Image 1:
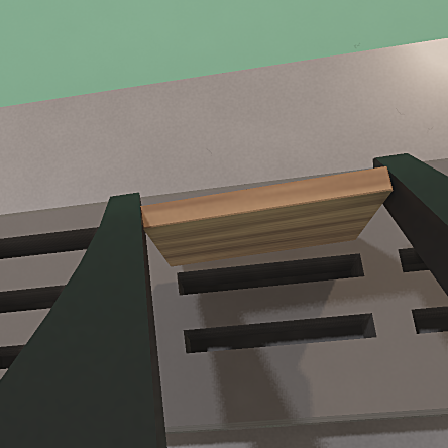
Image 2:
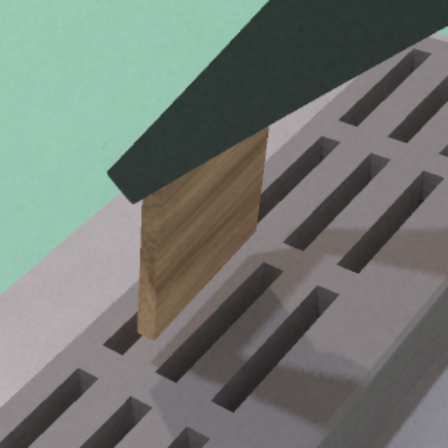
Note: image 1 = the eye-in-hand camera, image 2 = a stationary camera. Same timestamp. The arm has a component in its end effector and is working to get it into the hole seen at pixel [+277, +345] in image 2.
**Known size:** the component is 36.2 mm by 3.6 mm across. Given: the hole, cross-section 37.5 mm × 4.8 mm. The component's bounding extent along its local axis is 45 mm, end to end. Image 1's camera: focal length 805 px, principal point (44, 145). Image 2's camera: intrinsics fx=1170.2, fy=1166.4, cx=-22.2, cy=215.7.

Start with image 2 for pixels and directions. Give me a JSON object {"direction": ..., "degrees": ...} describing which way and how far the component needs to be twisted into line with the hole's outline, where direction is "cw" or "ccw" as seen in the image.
{"direction": "cw", "degrees": 2.1}

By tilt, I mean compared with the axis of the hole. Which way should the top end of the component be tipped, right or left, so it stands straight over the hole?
It should be tipped left.

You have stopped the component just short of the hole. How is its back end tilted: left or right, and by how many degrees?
Right, 3.3°

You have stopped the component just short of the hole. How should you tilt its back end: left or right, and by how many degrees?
Left, 3.3°

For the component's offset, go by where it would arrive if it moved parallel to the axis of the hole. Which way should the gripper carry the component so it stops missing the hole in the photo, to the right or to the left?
It should carry it to the right.

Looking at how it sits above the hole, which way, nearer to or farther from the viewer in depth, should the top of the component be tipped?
Away from the viewer

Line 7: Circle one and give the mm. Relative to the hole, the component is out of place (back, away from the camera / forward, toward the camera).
Back, away from the camera, 7.5 mm

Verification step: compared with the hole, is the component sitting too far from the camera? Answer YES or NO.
YES
